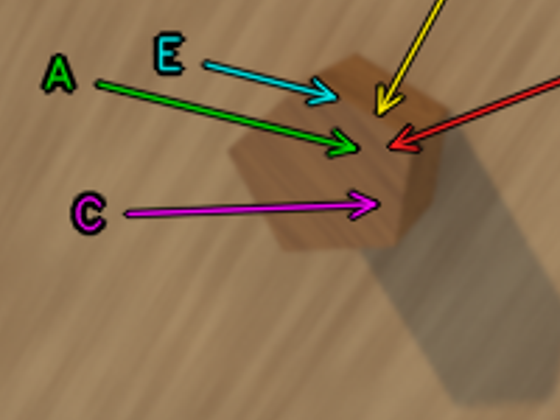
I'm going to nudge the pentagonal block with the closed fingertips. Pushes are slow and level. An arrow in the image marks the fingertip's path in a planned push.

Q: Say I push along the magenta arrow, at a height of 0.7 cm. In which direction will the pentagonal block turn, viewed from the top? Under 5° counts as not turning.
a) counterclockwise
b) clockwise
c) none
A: a
